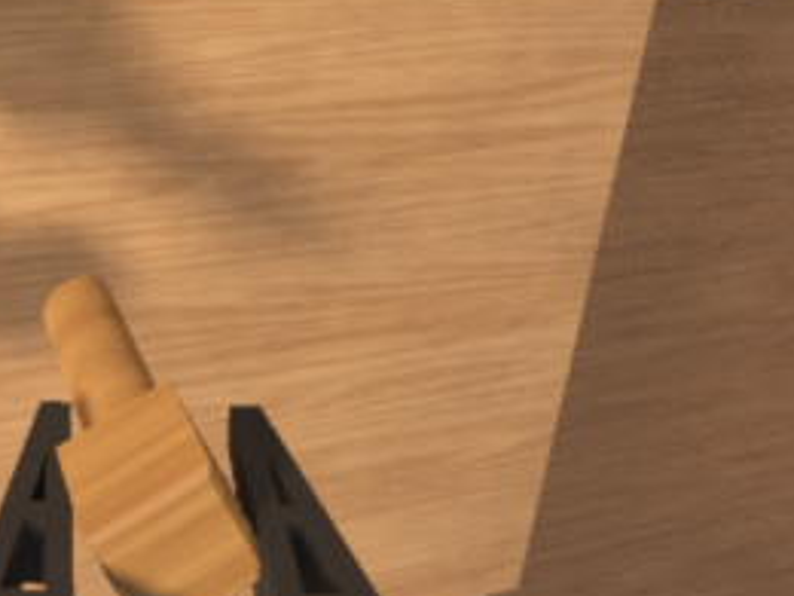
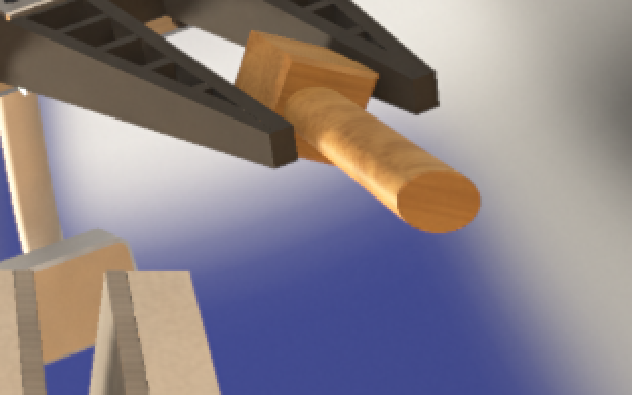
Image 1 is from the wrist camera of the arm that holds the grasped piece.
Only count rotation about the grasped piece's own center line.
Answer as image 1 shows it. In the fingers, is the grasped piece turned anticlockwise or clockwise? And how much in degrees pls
anticlockwise, 30°
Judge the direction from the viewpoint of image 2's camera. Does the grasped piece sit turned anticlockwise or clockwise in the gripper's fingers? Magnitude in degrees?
clockwise, 30°
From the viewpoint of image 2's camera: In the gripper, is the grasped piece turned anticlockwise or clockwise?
clockwise
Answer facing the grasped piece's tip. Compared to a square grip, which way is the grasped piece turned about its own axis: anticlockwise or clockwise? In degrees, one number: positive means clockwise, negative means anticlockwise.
30
